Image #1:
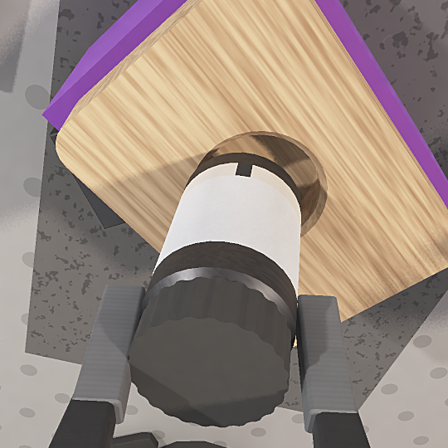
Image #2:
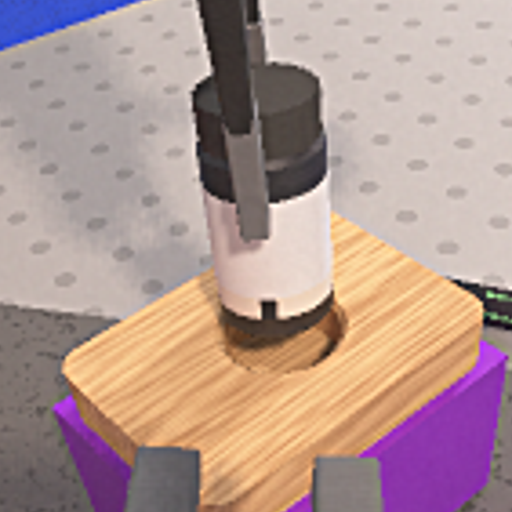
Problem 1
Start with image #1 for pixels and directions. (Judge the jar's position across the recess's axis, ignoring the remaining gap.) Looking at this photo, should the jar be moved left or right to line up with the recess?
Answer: It should be moved right.
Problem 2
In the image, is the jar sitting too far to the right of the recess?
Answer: No
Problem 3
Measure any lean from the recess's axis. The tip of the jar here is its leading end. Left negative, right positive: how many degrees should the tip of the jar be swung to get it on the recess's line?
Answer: -5.8°
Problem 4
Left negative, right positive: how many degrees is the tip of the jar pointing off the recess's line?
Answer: 5.8°
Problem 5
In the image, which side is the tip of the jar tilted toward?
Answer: Right
